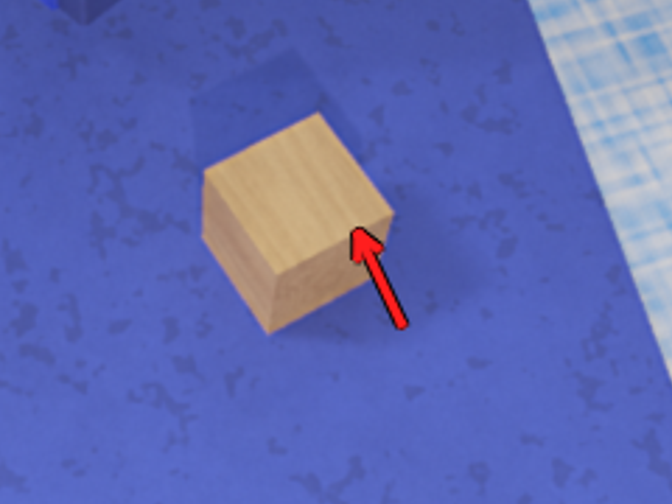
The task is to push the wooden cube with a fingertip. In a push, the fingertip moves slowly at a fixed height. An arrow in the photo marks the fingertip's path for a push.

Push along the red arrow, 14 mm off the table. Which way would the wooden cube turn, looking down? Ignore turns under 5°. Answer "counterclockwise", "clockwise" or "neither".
counterclockwise
